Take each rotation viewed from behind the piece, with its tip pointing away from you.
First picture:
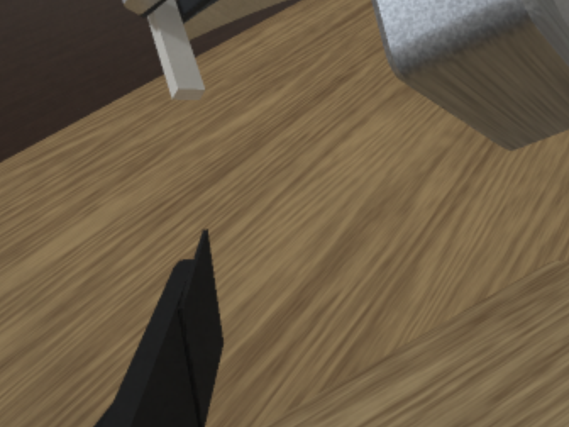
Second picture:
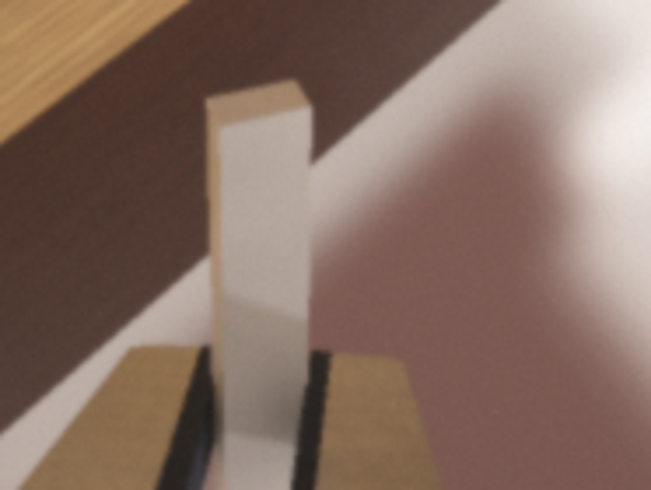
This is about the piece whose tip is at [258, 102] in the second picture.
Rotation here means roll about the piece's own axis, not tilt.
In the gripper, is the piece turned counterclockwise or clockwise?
Clockwise

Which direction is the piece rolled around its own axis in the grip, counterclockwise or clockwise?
Clockwise
